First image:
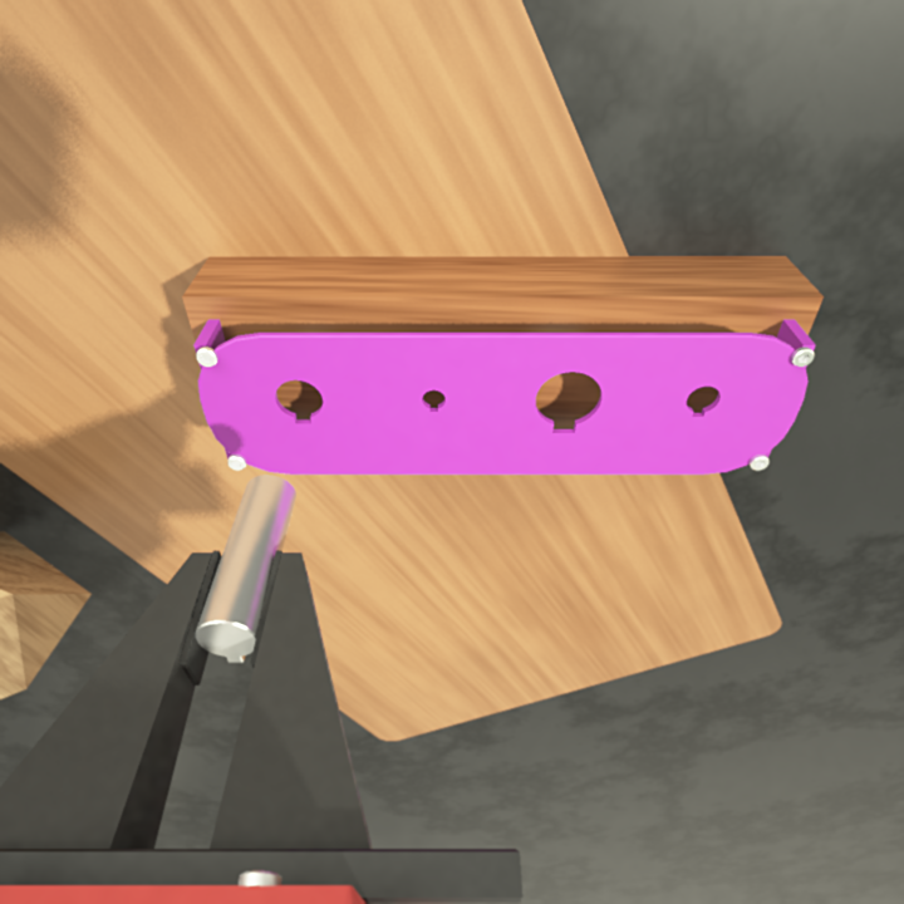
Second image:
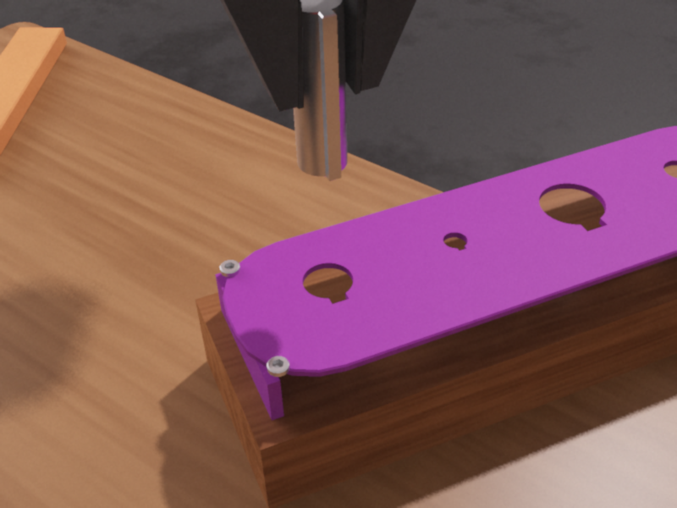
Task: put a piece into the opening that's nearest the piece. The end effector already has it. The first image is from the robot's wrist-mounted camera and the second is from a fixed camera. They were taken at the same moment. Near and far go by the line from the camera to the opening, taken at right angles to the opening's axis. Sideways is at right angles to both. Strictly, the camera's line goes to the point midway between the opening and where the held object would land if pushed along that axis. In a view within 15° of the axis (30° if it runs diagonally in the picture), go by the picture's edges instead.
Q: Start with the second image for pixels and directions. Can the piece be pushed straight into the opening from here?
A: Yes. It's lined up and straight, so push it straight in.
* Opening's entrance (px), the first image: (299, 399)
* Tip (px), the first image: (271, 492)
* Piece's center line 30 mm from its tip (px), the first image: (237, 604)
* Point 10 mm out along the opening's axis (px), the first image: (292, 423)
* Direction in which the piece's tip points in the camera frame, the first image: [0.00, -0.65, 0.76]
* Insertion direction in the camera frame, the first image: [0.00, -0.65, 0.76]
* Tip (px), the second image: (322, 162)
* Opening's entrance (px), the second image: (327, 280)
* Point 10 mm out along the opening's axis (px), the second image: (326, 249)
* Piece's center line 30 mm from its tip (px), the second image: (316, 36)
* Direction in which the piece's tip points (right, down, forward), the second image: [0.03, 0.74, 0.67]
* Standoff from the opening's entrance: 35.3 mm
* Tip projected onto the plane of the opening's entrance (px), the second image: (327, 279)
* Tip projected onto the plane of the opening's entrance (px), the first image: (299, 398)
